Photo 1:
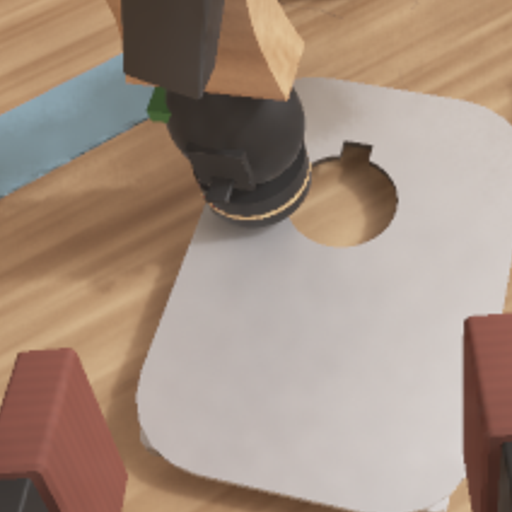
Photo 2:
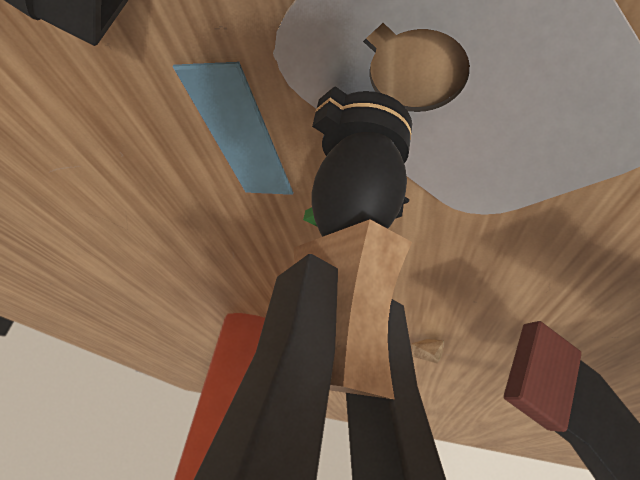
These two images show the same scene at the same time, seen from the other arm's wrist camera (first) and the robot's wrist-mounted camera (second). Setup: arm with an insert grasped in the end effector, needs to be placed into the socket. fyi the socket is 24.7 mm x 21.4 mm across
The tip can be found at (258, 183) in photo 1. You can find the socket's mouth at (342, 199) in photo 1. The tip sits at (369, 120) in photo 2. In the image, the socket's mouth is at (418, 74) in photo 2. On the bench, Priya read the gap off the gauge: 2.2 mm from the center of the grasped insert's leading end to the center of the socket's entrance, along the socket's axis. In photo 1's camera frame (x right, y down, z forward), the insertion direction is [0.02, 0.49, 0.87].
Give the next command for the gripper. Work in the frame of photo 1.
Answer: Tilt the insert's rear end 5° to the right, pivoting on its tip. Move the insert 15.3 mm to the right and 4.6 mm nearer to the camera. Then slide it straight in.
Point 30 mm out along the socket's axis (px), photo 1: (335, 92)
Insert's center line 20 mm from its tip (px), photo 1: (235, 118)
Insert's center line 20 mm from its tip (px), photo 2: (357, 189)
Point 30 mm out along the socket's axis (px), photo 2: (405, 183)
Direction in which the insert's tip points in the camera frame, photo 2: [0.19, -0.91, 0.38]
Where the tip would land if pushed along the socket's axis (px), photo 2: (371, 114)
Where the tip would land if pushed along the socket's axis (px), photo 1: (259, 190)
